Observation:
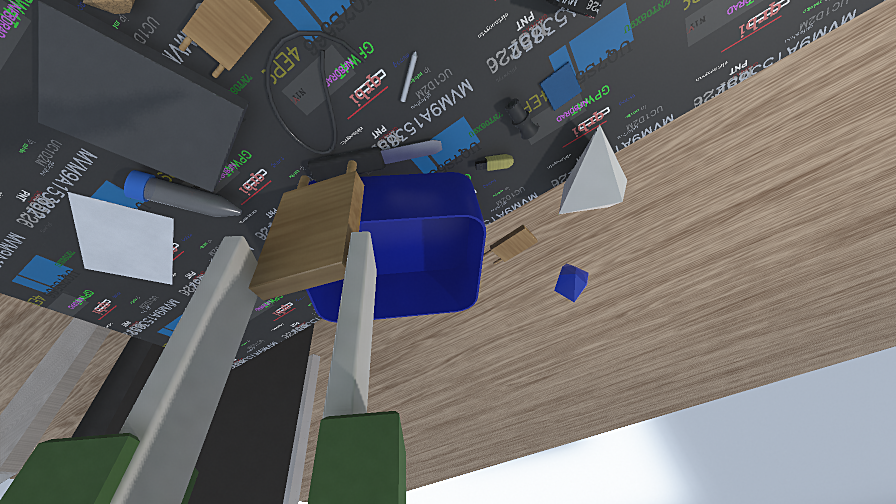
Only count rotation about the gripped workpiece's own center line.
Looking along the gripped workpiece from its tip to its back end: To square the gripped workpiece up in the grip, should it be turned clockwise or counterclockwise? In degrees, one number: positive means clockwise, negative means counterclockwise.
-18
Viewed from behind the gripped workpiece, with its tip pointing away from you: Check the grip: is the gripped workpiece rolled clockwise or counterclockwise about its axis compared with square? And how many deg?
18° counterclockwise
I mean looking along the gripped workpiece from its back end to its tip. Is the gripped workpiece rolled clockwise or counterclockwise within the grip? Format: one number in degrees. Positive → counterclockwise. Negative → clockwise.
18
